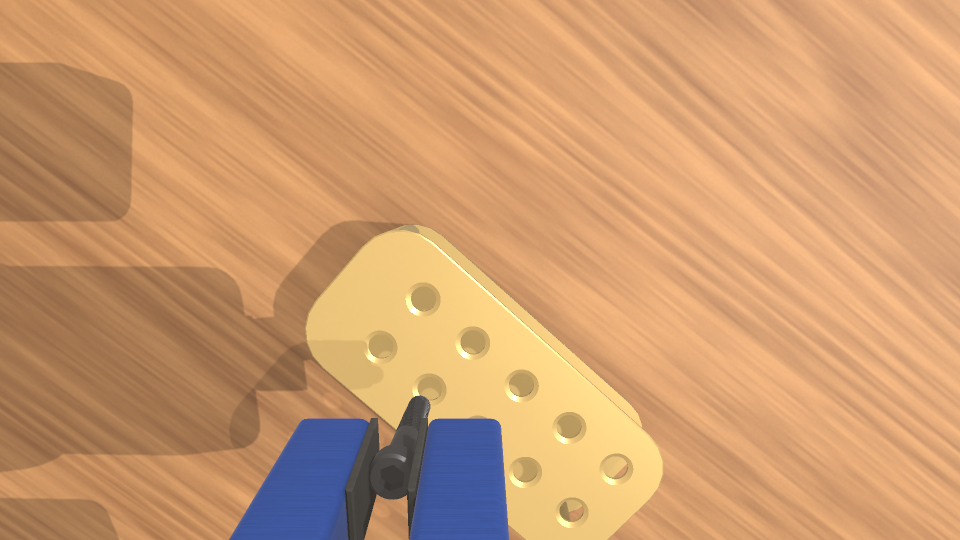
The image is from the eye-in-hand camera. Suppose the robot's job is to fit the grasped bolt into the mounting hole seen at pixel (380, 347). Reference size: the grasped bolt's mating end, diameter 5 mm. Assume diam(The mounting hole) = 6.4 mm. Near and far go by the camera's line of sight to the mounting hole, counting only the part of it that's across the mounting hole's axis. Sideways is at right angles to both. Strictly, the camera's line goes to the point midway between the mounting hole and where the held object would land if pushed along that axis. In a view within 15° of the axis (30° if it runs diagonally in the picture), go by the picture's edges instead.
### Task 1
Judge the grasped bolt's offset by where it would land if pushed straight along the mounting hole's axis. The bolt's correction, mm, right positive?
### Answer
-14.8 mm
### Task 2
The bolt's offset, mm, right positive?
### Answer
14.8 mm
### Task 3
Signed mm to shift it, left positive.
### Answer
14.8 mm
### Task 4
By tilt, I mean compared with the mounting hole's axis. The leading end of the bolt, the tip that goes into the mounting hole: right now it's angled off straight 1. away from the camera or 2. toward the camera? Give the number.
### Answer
1
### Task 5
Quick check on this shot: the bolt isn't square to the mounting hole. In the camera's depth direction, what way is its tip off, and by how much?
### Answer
Away from the camera, 3°
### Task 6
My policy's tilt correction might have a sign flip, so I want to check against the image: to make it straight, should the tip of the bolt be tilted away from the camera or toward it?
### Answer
The tip should be tilted toward the camera.
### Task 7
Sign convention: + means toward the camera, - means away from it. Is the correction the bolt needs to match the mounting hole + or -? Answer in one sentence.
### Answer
The correction is +.
